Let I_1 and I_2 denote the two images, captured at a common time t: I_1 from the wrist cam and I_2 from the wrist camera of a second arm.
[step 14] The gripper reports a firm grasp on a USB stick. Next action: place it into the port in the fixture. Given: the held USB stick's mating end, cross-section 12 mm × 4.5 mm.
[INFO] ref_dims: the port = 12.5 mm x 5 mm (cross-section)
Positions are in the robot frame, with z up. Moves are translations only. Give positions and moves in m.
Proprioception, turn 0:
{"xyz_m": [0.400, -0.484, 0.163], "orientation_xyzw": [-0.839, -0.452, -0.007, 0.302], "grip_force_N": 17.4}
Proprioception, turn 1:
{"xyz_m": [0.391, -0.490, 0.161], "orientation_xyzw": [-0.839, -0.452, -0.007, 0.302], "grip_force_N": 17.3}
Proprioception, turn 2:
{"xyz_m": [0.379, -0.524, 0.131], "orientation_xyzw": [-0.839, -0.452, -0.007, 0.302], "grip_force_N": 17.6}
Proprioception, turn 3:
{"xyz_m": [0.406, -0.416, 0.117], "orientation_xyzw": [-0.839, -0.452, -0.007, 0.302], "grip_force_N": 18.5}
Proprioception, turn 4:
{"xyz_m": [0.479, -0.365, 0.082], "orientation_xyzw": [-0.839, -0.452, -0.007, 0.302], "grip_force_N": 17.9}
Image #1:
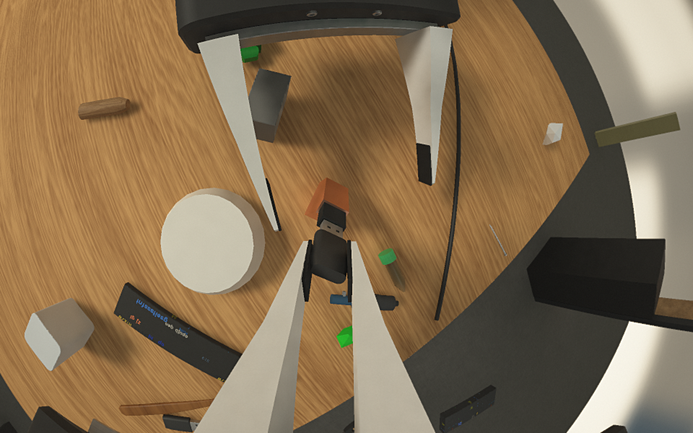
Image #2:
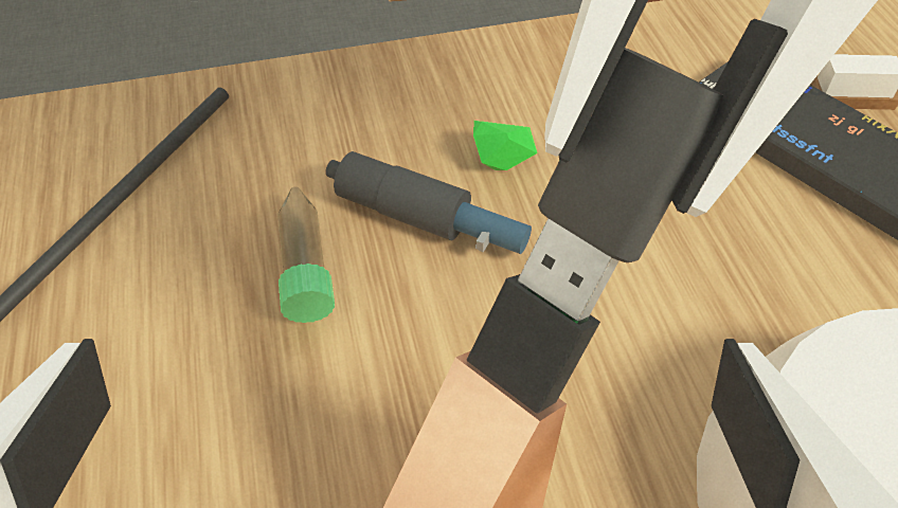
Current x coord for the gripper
0.479 m
